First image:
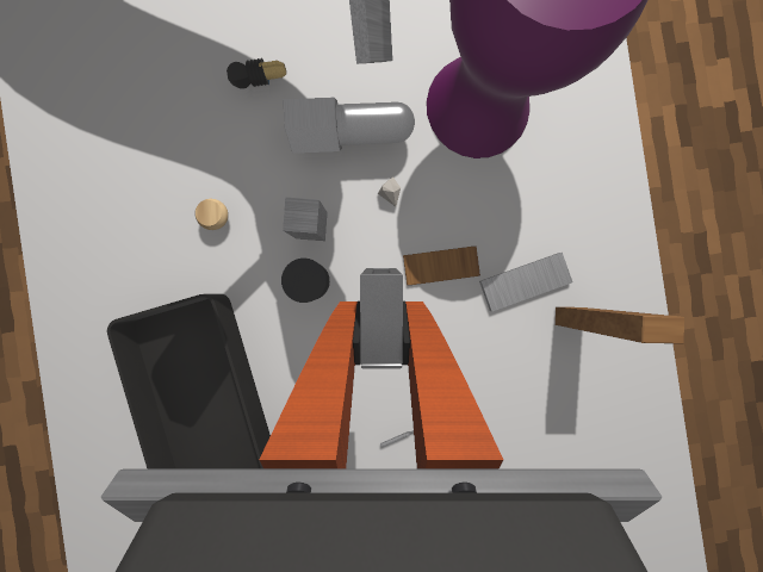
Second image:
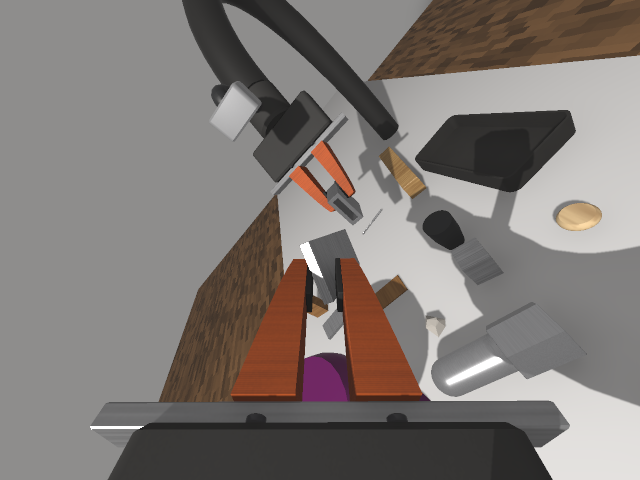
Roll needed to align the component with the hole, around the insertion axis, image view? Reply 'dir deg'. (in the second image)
ccw 18
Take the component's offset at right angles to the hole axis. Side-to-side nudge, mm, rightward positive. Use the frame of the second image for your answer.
2 mm
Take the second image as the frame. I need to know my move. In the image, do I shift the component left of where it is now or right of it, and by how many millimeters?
Right of it, 2 mm
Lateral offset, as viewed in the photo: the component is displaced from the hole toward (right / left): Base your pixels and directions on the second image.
Left
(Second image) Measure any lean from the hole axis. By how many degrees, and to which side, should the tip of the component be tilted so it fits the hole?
12° to the left
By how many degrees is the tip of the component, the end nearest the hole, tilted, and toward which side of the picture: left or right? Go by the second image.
12° to the right
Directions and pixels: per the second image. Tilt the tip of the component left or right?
Left
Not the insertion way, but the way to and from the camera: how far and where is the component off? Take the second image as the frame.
7 mm too close to the camera
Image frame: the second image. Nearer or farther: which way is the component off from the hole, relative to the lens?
Nearer
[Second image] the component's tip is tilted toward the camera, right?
no
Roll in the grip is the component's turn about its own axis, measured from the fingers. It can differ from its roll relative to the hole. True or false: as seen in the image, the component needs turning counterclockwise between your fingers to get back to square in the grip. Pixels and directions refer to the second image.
False
